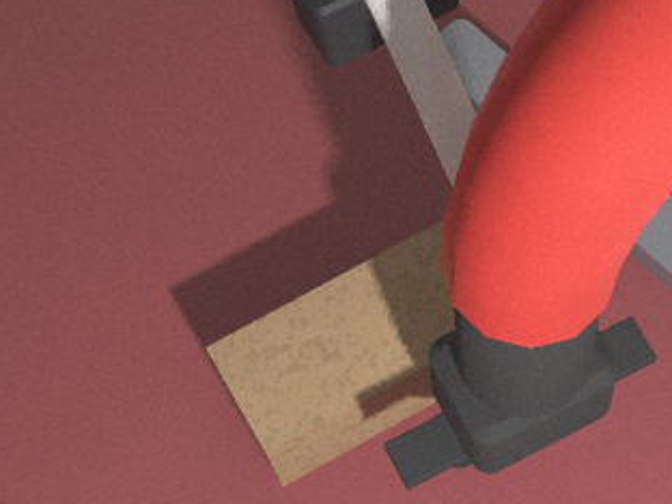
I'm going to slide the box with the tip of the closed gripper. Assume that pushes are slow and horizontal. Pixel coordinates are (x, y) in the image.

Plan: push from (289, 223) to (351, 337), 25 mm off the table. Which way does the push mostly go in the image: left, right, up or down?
down

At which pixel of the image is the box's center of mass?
(361, 355)

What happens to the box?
It slides along with almost no turn.
